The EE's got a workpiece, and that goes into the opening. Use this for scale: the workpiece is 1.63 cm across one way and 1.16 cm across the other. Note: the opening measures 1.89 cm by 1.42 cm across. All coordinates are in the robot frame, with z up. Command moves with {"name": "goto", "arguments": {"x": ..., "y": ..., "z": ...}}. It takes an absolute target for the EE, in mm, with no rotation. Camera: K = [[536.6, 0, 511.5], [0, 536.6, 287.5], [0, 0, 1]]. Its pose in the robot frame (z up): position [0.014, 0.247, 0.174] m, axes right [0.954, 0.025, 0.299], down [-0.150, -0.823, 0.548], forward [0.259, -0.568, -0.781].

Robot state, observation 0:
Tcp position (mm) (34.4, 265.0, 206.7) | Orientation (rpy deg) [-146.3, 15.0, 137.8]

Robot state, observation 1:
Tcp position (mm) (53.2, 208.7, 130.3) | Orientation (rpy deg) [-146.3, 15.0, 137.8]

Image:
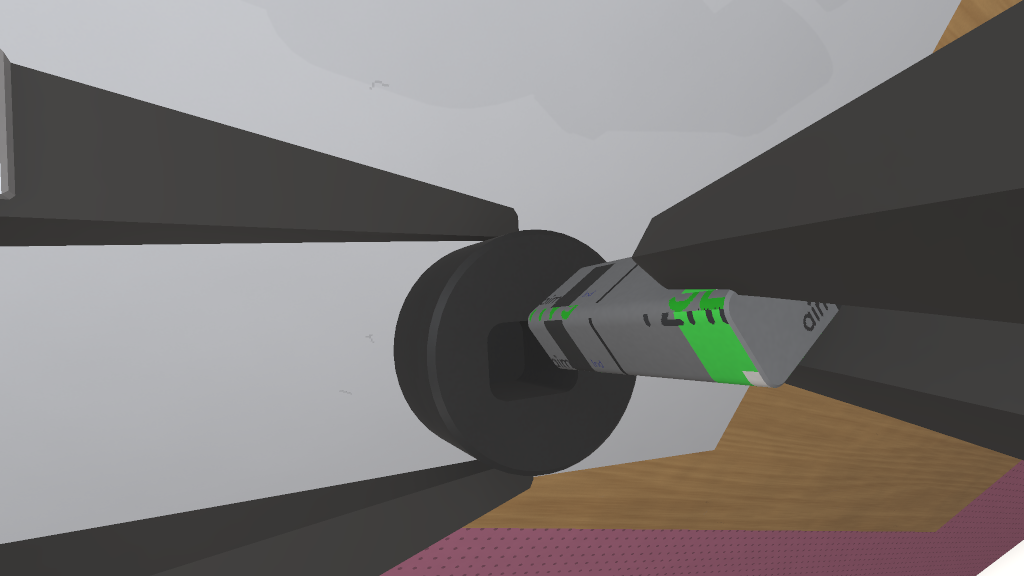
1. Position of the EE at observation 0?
(34.4, 265.0, 206.7)
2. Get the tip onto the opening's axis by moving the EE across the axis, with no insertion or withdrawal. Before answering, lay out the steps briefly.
Now at (53.2, 208.7, 130.3)
Move by (-3.3, -5.5, 4.7)
x: 53.2 - 3.3 = 49.9
y: 208.7 - 5.5 = 203.2
z: 130.3 + 4.7 = 135.0
Final answer: {"name": "goto", "arguments": {"x": 49.9, "y": 203.2, "z": 135.0}}
